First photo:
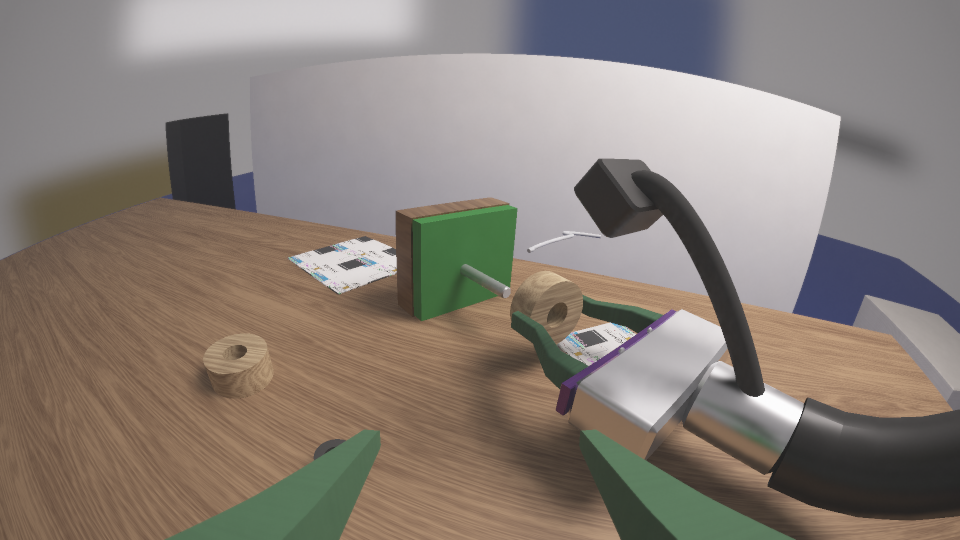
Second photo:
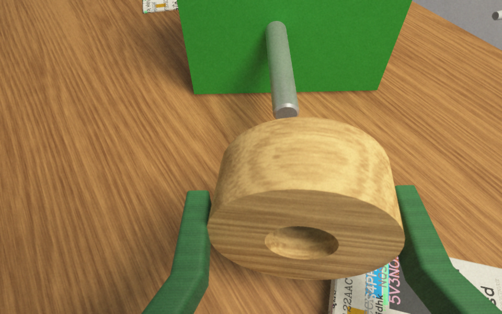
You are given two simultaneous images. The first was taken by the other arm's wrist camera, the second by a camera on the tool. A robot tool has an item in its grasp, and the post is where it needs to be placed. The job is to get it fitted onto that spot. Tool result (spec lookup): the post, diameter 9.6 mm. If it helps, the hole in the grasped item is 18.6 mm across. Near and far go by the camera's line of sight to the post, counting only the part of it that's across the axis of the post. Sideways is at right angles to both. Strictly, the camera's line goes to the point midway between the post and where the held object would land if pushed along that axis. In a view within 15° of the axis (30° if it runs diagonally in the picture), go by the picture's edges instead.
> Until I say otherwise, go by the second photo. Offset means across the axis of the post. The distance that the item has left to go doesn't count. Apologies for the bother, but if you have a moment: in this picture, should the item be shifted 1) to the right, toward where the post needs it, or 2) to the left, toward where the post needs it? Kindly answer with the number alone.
2

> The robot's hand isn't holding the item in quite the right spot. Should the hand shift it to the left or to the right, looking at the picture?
It should shift it to the left.

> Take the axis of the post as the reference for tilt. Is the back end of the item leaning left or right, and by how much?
Left, 7°

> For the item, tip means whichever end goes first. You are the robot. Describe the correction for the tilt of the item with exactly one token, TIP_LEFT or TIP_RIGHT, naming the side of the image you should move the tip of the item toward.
TIP_LEFT

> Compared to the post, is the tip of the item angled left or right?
Right.

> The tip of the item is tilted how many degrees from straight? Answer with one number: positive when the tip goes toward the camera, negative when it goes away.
-4°

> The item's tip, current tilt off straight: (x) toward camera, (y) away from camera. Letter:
y

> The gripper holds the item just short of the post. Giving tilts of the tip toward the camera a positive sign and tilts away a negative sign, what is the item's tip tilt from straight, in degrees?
-4°

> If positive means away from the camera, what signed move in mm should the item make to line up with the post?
+4.3 mm
